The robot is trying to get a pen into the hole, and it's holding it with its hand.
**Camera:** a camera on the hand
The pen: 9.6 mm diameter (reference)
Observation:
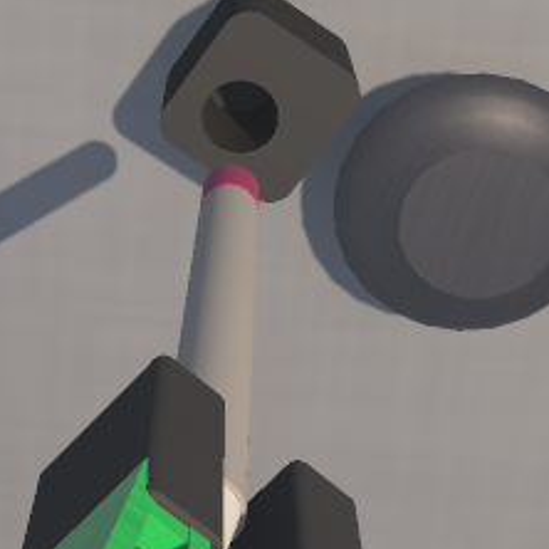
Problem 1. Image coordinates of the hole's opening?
[240, 117]
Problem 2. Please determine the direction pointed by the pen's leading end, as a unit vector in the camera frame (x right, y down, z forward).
[0.04, -0.27, 0.96]
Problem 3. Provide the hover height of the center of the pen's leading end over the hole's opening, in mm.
37.8 mm
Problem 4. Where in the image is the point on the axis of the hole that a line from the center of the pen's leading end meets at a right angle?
[241, 192]
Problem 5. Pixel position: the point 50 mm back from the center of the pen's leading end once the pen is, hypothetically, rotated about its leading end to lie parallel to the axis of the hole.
[230, 339]
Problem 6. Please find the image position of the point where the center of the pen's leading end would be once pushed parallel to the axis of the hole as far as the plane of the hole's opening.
[231, 114]
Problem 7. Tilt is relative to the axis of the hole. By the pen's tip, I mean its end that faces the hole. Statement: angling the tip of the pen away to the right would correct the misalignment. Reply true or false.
false
